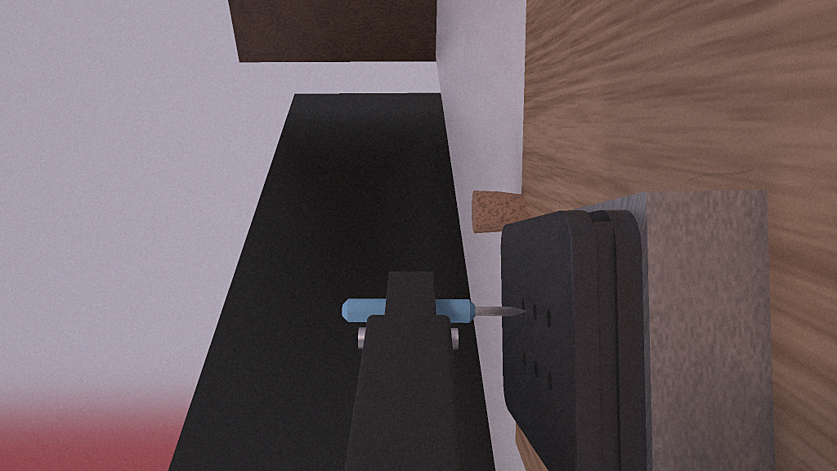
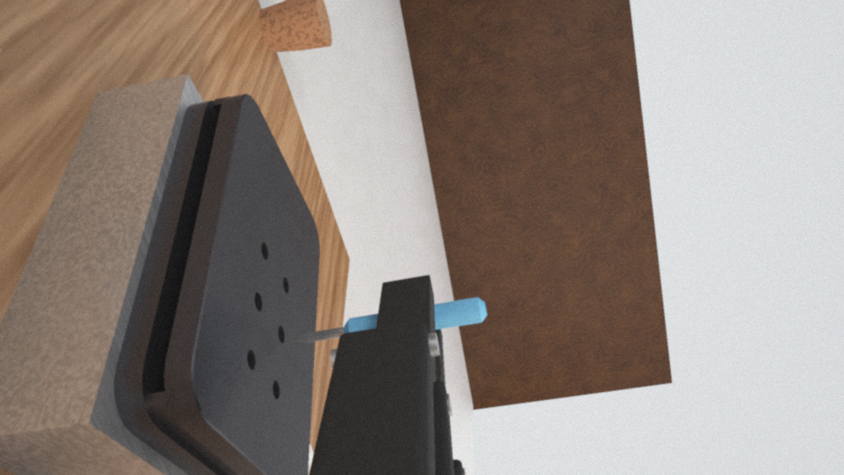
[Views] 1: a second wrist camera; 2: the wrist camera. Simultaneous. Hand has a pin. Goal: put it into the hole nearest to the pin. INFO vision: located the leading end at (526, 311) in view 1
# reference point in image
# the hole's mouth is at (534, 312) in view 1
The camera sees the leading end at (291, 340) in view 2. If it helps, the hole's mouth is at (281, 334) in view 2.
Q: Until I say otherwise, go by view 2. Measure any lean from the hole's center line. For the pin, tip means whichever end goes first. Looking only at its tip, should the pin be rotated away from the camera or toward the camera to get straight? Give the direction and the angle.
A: Away from the camera, 1.6°
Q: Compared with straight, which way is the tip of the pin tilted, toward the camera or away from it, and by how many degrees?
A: Toward the camera, 1.6°
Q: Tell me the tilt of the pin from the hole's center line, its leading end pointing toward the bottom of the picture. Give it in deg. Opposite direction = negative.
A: +0.6
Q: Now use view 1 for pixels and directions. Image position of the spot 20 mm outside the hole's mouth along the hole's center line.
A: (471, 313)
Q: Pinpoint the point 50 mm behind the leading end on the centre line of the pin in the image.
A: (365, 310)
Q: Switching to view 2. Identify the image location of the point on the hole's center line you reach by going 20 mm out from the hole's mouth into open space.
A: (347, 324)
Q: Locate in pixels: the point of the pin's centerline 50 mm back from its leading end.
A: (461, 312)
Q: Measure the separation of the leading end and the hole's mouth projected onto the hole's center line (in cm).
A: 0.32 cm
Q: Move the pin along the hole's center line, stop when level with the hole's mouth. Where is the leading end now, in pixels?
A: (281, 341)
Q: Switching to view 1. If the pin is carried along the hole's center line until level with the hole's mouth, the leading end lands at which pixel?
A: (536, 311)
